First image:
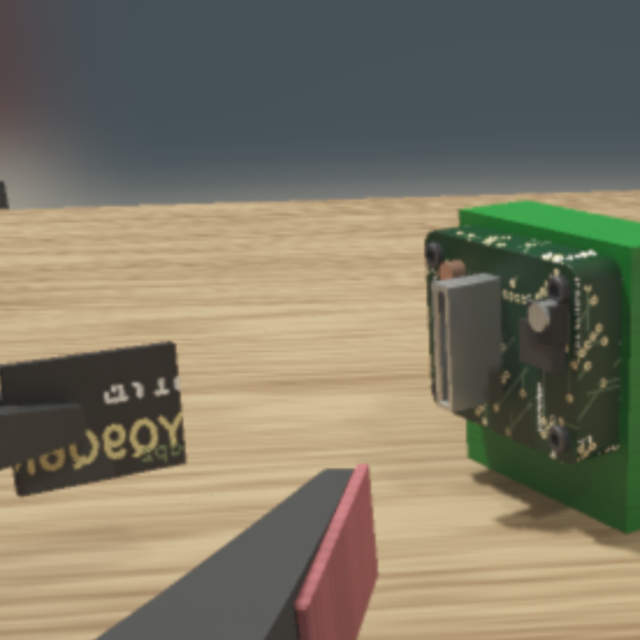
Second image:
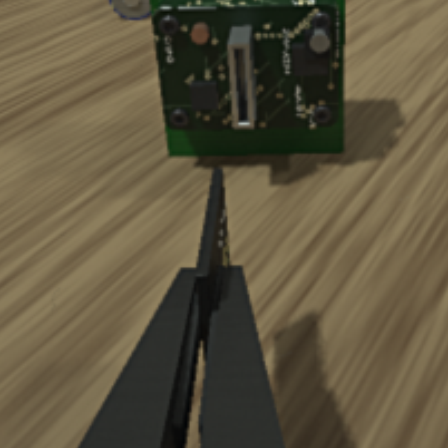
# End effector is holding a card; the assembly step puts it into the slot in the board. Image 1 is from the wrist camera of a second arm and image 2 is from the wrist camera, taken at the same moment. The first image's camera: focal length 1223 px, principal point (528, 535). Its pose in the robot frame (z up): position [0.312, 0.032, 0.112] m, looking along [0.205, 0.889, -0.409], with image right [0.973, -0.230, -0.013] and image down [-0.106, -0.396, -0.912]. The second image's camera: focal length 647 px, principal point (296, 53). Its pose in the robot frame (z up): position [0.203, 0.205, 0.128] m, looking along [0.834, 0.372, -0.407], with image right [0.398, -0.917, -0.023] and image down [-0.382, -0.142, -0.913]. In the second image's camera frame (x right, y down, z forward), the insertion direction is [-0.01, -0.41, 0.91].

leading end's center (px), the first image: (179, 403)
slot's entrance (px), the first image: (442, 348)
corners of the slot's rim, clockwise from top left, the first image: (436, 291), (443, 293), (448, 404), (441, 401)
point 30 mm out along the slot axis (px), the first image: (320, 373)
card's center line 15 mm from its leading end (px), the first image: (102, 416)
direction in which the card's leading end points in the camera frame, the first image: [0.78, -0.22, 0.58]
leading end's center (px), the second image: (221, 217)
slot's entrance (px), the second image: (241, 87)
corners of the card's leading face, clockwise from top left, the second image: (212, 168), (223, 167), (230, 262), (220, 263)
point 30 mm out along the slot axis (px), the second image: (232, 140)
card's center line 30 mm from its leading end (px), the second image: (207, 323)
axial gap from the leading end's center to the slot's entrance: 60.4 mm
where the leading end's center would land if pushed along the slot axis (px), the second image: (241, 87)
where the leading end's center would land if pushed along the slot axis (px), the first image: (442, 348)

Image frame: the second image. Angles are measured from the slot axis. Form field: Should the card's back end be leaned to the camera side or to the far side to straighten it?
The back end should be leaned 3° to the far side.

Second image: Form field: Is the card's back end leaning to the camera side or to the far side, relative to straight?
The back end leans 3° to the camera side.
